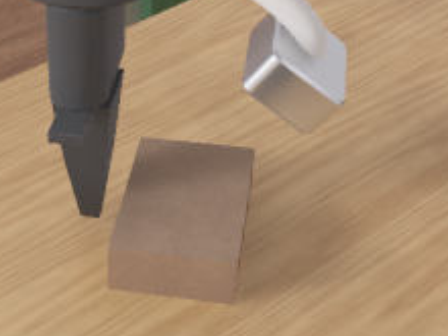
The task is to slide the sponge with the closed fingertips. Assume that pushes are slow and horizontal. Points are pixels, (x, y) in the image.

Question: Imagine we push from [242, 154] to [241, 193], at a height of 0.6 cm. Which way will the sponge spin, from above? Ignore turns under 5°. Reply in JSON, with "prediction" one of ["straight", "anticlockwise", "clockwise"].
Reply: {"prediction": "clockwise"}
